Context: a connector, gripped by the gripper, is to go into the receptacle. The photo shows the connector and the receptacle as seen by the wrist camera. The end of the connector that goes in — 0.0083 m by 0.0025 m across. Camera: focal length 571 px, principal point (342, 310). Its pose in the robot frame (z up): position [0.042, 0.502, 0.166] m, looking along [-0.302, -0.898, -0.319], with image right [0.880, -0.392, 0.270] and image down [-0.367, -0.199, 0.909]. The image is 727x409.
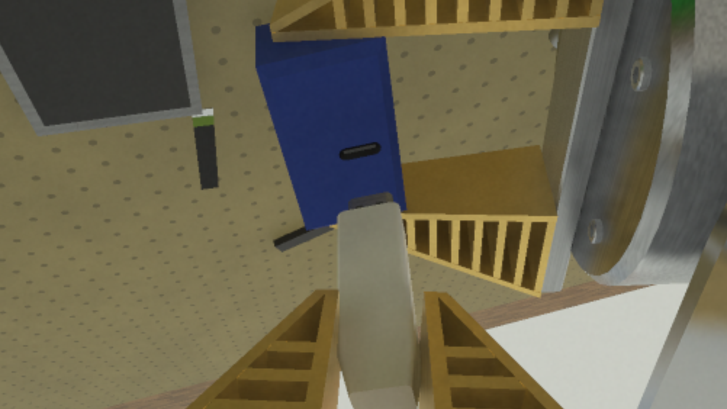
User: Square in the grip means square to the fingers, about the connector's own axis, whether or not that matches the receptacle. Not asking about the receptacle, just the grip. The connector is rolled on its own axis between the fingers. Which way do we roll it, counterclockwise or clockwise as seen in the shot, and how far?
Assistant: Clockwise, 12°
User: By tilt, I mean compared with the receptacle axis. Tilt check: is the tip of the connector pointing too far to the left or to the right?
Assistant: right
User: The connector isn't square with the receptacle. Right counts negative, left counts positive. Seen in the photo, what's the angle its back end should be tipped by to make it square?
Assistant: -5°
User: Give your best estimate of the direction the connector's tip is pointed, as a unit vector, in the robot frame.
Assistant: [0.06, -0.46, -0.89]
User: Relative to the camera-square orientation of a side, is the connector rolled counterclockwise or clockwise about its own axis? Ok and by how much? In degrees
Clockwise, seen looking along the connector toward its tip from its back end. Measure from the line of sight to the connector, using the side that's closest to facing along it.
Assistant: counterclockwise, 8°
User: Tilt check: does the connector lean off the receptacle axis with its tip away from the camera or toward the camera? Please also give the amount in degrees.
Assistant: away, 3°
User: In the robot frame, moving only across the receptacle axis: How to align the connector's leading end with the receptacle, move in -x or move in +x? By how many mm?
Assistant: -x, 0.4 mm
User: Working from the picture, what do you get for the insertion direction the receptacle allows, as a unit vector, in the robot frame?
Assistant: [0.00, -0.39, -0.92]
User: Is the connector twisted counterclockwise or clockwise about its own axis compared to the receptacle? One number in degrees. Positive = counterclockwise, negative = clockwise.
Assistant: 3
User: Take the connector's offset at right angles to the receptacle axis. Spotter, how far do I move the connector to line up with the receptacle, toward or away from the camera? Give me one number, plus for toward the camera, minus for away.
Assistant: -1.3 mm
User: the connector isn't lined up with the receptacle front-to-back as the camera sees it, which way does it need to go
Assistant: back, away from the camera
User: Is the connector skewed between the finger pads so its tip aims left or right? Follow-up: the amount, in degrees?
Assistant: left, 4°
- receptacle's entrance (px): (360, 151)
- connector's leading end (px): (370, 200)
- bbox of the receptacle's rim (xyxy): [339, 142, 381, 160]
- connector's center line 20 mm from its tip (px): (375, 275)
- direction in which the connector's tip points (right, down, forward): [-0.01, -0.74, 0.68]
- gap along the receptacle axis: 17.2 mm
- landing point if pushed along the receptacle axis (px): (359, 145)
